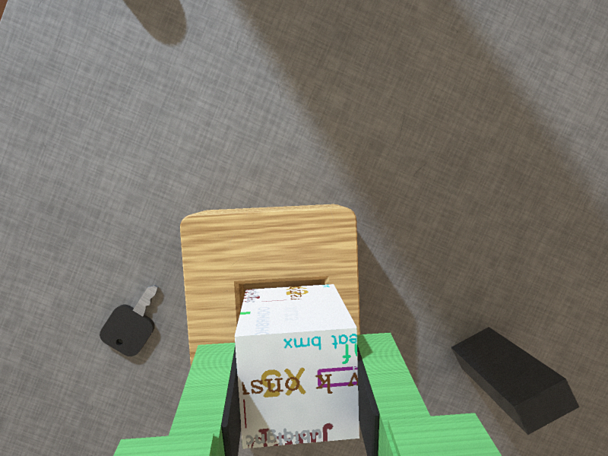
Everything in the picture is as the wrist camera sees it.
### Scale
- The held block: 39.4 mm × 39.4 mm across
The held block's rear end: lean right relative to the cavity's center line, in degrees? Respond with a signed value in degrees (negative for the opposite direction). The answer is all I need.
1

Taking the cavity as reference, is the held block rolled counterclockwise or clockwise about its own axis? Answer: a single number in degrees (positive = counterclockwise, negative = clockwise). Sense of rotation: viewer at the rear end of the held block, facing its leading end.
0

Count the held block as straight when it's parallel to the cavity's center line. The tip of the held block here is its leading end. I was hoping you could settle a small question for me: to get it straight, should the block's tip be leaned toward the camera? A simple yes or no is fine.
No

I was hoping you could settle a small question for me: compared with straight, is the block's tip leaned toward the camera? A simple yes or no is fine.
Yes

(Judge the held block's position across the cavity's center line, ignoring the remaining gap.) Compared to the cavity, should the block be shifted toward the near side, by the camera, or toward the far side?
Toward the far side, 3 mm.

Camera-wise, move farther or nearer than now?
Farther

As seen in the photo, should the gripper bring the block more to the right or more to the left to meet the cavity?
It should bring it more to the left.
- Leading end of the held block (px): (292, 328)
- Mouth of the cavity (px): (284, 324)
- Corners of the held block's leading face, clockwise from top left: (246, 289), (333, 284), (336, 365), (251, 372)
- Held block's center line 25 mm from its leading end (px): (295, 353)
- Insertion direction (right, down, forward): [-0.05, -0.10, 0.99]
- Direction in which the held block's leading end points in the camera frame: [-0.07, -0.13, 0.99]
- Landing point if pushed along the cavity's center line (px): (291, 317)
